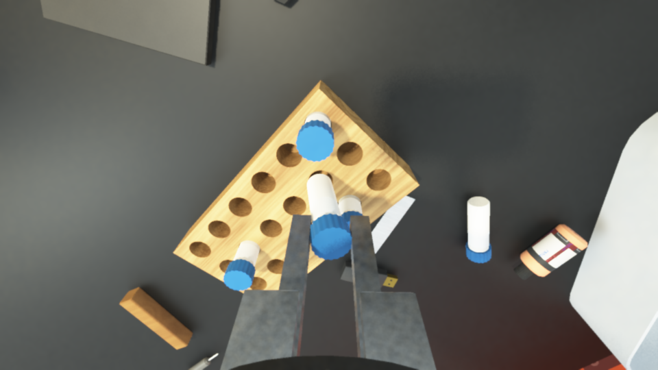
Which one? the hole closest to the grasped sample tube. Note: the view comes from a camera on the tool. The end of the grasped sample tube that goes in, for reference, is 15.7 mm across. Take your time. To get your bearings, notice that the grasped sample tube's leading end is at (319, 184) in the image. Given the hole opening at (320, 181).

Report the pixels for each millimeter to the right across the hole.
1.5
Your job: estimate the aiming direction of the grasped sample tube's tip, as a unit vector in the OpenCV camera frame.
[-0.13, -0.49, 0.86]
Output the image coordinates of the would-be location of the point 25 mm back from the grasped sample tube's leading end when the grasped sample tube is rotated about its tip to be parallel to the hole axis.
(317, 205)
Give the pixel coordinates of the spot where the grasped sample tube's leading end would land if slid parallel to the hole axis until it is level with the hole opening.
(319, 176)
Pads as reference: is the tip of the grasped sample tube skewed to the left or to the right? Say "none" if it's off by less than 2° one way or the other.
Left
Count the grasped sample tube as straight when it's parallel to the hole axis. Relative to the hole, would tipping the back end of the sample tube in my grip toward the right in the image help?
No
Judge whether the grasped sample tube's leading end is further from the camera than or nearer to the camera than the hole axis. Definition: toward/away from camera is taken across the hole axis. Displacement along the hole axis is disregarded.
Nearer
